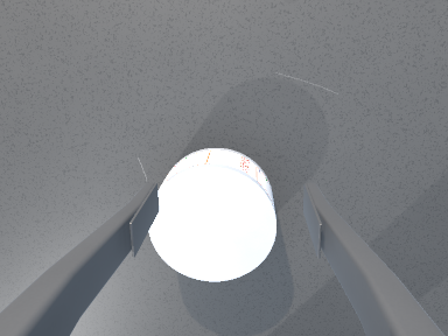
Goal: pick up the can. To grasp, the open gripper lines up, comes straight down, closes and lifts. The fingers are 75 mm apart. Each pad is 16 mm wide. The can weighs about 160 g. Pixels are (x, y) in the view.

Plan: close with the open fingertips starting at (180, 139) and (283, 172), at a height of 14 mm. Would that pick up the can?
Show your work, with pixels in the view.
Way in: clear.
The fingers overlap it by 21 mm from their tips.
They only catch its edge, so the first finger pushes it aside.
Answer: No
